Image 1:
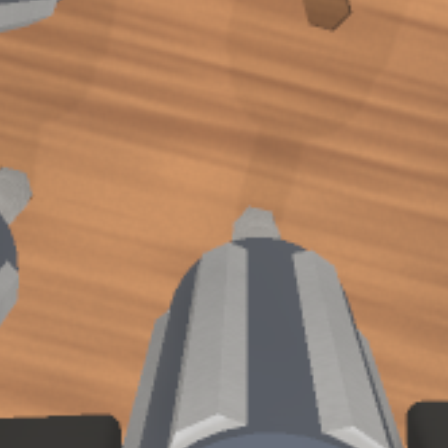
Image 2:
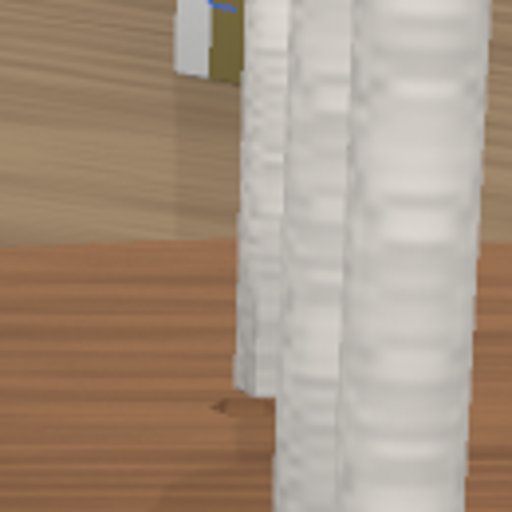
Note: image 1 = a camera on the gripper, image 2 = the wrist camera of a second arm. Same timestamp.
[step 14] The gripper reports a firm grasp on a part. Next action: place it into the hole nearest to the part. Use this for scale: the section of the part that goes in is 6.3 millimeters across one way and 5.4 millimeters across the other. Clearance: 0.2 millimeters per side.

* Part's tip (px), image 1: [255, 228]
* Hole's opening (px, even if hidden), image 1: [260, 256]
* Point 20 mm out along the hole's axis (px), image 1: [261, 281]
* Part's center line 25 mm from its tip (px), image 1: [257, 257]
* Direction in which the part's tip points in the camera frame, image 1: [-0.01, -0.24, 0.97]
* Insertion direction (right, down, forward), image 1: [-0.01, -0.24, 0.97]
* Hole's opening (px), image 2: [246, 407]
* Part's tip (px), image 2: [269, 390]
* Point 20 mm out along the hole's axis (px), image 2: [253, 188]
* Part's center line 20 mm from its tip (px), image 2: [277, 166]
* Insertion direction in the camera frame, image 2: [-0.05, 0.96, 0.27]
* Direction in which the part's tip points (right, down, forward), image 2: [-0.05, 0.96, 0.27]
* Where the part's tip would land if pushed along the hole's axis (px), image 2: [269, 420]
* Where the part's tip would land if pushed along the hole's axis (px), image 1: [255, 225]
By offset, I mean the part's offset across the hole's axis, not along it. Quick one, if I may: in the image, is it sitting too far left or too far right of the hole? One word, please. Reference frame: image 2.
right
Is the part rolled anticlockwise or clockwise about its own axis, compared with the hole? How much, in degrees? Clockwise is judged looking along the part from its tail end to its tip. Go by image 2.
2 degrees anticlockwise
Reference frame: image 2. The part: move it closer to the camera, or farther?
Farther
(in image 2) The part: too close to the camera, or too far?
Too close
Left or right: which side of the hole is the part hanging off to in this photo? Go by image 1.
left
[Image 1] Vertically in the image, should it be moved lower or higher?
Lower
